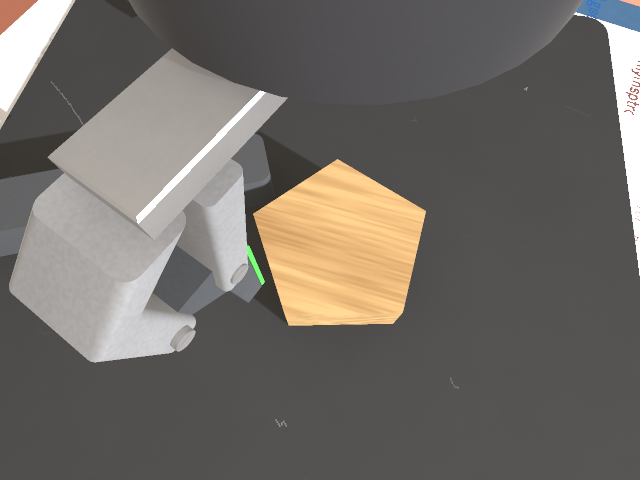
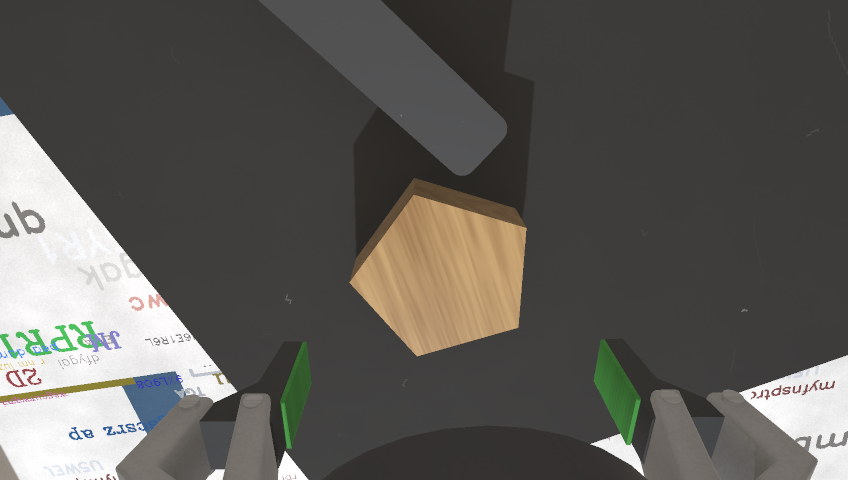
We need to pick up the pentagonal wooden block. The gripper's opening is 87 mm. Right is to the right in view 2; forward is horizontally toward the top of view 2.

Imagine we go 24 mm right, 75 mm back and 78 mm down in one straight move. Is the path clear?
Yes
